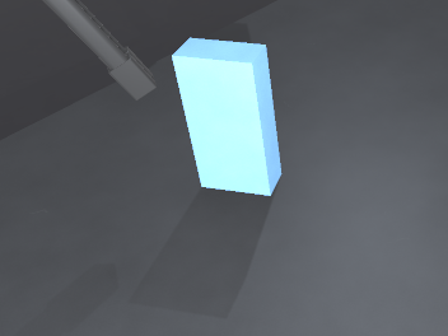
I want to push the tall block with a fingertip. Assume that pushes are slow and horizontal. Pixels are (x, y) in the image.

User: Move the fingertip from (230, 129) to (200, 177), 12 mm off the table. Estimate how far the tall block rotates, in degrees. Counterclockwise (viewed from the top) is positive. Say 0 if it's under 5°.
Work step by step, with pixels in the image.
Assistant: In the image, it goes mostly down.
The center of mass is at (231, 120). Projected to the push's height, it's at (239, 165).
The push's line passes left of the center of mass.
Pushing down, left of the center of mass, turns it counterclockwise.
Answer: 61
